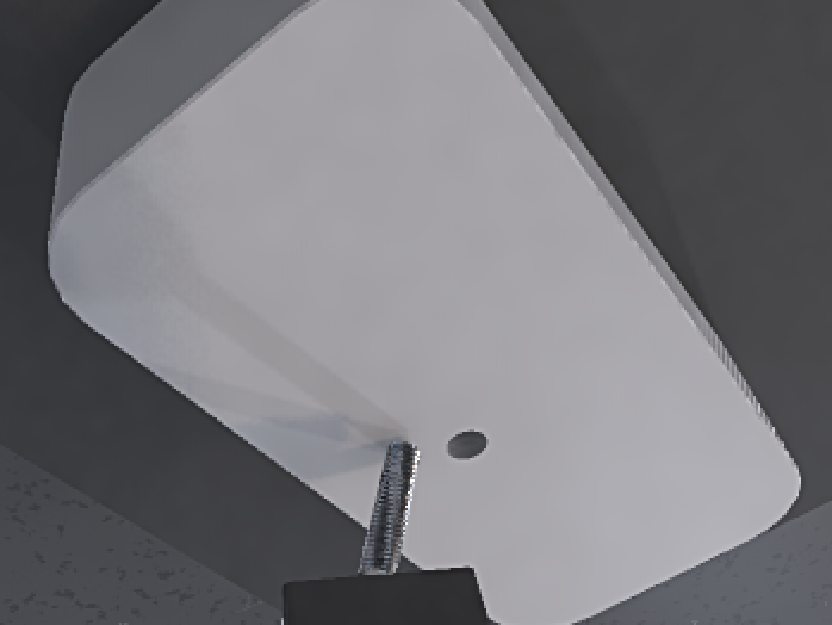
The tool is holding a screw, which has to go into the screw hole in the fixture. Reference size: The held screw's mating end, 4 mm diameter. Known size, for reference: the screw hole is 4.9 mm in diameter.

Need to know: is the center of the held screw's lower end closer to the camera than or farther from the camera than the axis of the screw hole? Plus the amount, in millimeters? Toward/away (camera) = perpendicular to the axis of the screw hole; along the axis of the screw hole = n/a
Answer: 2.7 mm closer
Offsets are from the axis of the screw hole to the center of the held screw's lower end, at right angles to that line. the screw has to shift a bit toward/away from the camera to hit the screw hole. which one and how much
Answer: away, 2.7 mm
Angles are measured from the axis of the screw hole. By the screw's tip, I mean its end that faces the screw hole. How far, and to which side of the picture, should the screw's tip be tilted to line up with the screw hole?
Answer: 19° to the left
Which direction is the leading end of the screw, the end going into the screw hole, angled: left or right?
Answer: right
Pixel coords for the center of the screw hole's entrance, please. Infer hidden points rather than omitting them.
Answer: (467, 445)
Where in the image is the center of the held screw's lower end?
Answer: (403, 451)
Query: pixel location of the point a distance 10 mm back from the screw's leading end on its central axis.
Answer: (388, 520)
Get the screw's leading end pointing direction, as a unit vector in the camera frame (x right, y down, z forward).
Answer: [0.22, -0.71, 0.66]
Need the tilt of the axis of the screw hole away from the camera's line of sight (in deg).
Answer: 50
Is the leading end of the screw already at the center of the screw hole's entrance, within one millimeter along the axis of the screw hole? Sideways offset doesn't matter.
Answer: yes
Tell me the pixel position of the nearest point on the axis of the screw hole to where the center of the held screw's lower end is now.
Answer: (468, 450)
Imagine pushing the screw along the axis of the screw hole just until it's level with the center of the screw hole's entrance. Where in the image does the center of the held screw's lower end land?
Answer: (402, 446)
